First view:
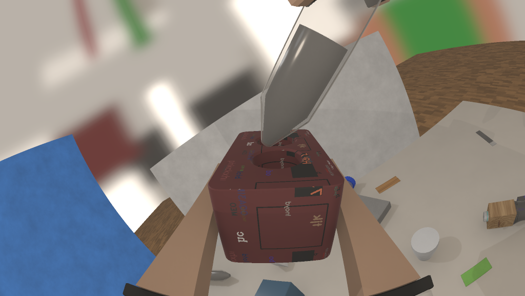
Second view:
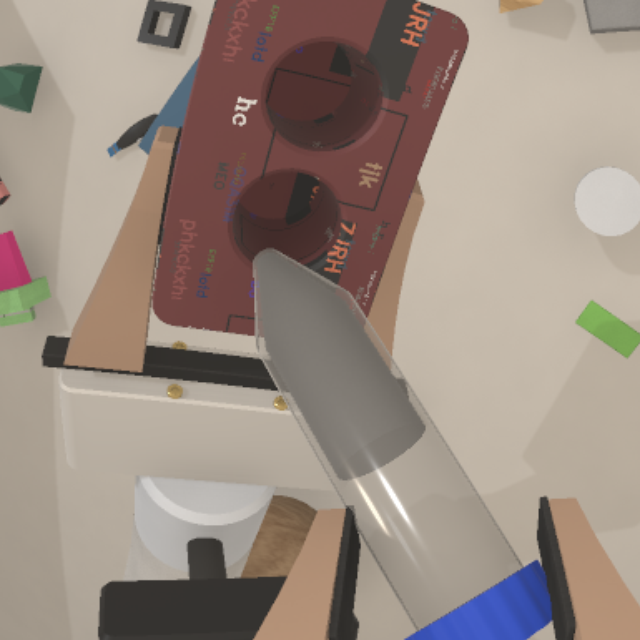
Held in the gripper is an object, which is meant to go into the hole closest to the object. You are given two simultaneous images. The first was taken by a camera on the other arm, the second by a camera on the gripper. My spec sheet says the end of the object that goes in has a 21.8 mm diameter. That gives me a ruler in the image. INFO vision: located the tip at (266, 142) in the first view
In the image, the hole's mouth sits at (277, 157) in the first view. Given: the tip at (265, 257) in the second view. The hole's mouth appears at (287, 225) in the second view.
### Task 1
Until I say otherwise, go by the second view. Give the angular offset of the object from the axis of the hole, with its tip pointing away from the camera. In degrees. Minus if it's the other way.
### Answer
-30

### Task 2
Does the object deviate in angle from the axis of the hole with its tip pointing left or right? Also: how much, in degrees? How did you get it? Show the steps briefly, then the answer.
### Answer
Tip at (265, 257)
50 mm back along its center line: (381, 451)
If it were straight, that would be at (285, 388)
The difference has a component of 84.7 px right
At about 6.09 px/mm, that's 84.7 / 6.09 = 13.9 mm
Its back end leans asin(13.9 / 50) = 16° that way, so its tip points left
=> Left, 16°

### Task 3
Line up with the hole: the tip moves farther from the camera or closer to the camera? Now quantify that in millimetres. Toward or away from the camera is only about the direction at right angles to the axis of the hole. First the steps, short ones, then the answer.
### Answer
The second view: tip at (265, 257), hole at (287, 225)
The first view: tip at (266, 142), hole at (277, 157)
Let g be the gap along the axis, d the offset away from the second view's camera, and s the offset to the right in the second view
s ≈ -6.1 mm
In the second view it looks 5.6 mm out along the axis: 0.35 g + 0.94 d + 0.06 s = 5.6
In the first view it looks 6.6 mm out along the axis: 0.93 g - 0.34 d + 0.15 s = 6.6
Solving: g = 9.2 mm, d = 2.9 mm
=> Closer, 2.9 mm
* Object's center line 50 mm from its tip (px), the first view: (323, 37)
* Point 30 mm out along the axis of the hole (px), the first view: (274, 94)
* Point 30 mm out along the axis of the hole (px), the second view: (301, 279)
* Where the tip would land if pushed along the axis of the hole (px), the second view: (263, 242)
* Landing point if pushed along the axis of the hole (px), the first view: (267, 161)
